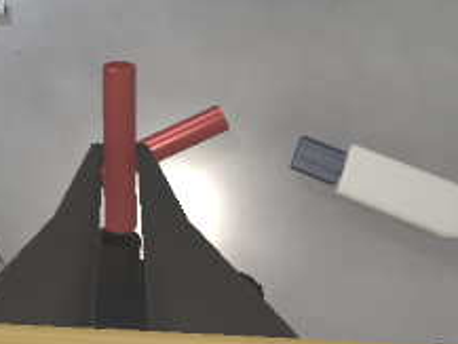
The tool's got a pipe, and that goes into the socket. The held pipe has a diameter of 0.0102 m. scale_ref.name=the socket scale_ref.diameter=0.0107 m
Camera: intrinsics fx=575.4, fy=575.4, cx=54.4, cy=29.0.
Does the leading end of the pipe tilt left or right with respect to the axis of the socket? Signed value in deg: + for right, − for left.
1
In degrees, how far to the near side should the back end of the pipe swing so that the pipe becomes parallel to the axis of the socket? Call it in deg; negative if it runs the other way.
-1
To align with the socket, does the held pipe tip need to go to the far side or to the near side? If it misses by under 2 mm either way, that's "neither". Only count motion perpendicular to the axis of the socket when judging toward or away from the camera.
far side
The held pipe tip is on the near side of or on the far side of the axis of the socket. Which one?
near side
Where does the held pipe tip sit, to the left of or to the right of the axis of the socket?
right
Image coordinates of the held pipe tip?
(120, 225)
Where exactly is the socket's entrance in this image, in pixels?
(116, 237)
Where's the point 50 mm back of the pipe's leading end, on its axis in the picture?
(119, 71)
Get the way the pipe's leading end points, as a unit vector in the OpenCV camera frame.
[0.03, 0.98, 0.19]
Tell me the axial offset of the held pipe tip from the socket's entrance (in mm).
8.2 mm
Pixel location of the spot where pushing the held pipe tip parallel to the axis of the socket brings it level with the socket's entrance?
(120, 248)
